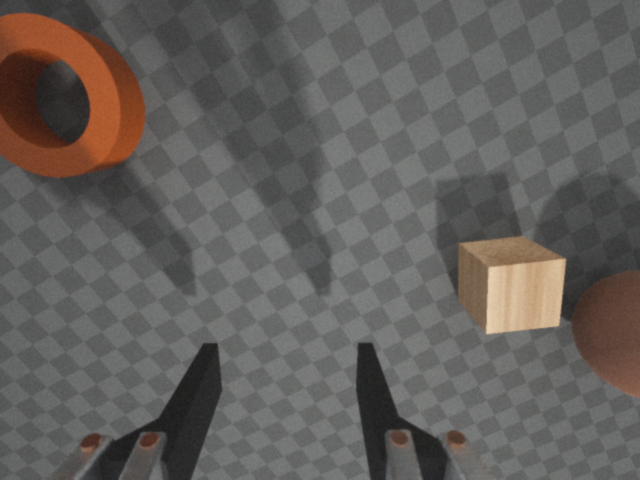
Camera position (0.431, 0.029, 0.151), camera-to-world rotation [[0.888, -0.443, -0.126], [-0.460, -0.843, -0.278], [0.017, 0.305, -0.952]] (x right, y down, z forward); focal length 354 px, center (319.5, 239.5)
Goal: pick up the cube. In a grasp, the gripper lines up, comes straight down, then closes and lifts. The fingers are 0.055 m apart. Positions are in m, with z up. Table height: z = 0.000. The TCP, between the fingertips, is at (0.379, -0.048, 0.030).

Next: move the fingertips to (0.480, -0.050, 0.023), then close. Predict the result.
It's held firmly, and lifts cleanly.

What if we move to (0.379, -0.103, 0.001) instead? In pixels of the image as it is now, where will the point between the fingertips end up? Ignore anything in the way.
(343, 409)

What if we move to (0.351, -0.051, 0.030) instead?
(233, 399)

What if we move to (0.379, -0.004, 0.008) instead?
(243, 258)

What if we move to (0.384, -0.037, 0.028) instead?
(286, 339)

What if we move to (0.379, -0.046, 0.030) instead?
(286, 363)
